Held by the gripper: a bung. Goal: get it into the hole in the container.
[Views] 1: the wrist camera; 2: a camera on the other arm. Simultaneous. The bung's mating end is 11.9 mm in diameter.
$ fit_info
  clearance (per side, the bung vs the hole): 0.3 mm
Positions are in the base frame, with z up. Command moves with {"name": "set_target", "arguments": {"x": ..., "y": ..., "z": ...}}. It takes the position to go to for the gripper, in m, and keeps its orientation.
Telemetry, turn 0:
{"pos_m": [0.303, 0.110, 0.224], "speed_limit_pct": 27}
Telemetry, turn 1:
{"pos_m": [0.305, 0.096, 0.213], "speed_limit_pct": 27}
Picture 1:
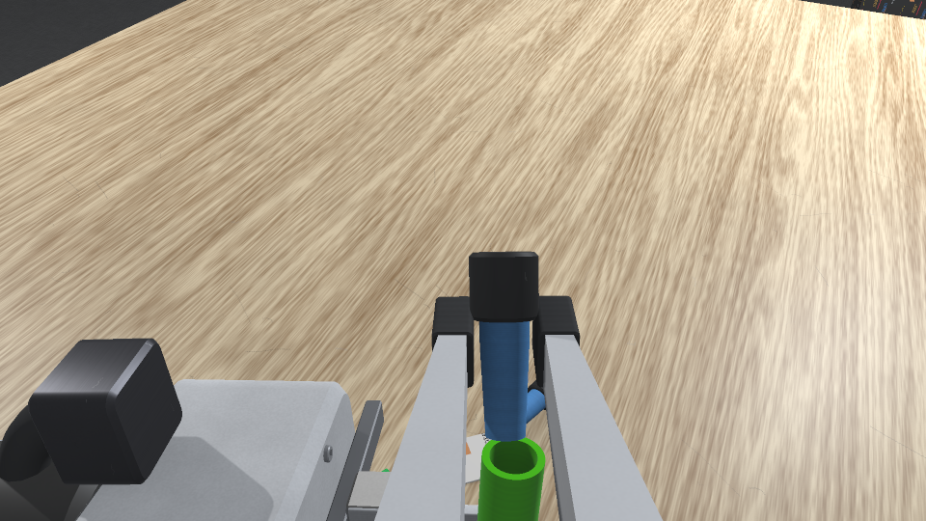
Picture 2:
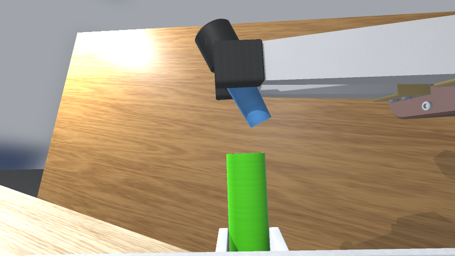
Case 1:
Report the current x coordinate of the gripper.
0.305
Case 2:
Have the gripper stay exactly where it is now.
{"name": "set_target", "arguments": {"x": 0.305, "y": 0.096, "z": 0.213}}
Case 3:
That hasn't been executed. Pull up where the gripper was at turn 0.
[0.303, 0.110, 0.224]
